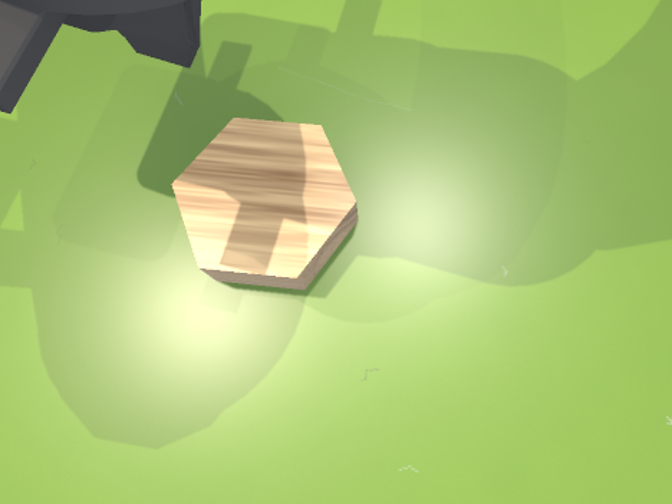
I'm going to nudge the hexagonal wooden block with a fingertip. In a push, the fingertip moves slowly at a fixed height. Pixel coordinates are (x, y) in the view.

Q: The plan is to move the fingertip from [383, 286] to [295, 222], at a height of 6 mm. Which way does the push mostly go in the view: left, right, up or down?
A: left

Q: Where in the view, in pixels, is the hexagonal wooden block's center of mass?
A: [268, 202]

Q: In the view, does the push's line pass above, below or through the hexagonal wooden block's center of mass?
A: Through it

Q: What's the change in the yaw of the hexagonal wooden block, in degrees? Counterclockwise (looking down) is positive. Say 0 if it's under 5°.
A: 0
